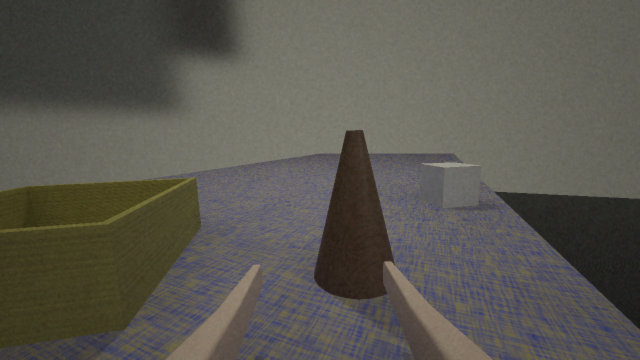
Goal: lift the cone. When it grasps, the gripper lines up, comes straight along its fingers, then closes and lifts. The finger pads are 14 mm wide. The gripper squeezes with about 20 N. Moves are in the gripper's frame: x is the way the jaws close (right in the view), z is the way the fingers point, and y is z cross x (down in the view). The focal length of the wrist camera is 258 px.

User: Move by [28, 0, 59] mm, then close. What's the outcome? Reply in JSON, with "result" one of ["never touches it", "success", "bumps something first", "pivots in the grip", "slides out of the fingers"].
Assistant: {"result": "success"}
